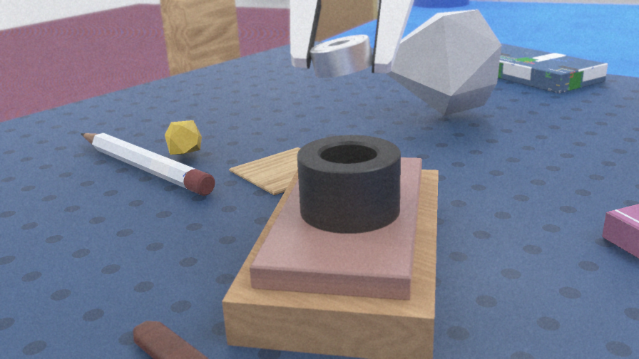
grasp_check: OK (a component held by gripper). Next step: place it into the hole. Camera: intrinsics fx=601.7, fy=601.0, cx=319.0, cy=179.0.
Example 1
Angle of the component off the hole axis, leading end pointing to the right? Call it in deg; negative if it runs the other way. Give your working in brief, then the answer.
Leading end at (344, 68)
10 mm back along its center line: (337, 36)
If it were straight, that would be at (343, 35)
The difference has a component of 6.4 px to the left
At about 3.33 px/mm, that's 6.4 / 3.33 = 1.9 mm
Its upper end leans asin(1.9 / 10) = 11° that way, so its leading end points to the right
Answer: +11
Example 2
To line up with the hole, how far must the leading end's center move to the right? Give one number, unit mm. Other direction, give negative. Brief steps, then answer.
Leading end at (344, 68), hole at (348, 151)
Gap along the axis ≈ 28.2 mm
Pushed straight in, it lands at (346, 154)
Its miss has a component of 2.0 px to the left
Scale that way ≈ 3.06 px/mm
Offset = 2.0 / 3.06 = 0.7 mm
Answer: +0.7
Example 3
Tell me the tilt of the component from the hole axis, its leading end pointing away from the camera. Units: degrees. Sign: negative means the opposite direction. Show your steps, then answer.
If it were straight, the component would be seen about 77° from end-on
It's seen about 79° from end-on
Its upper end leans 79 - 77 = 2° further from the camera, so its leading end points nearer to the camera
Answer: -2
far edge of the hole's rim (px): (348, 142)
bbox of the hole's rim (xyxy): [320, 142, 377, 162]
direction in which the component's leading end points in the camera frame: [0.23, 0.90, 0.36]
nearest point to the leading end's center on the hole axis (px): (346, 67)
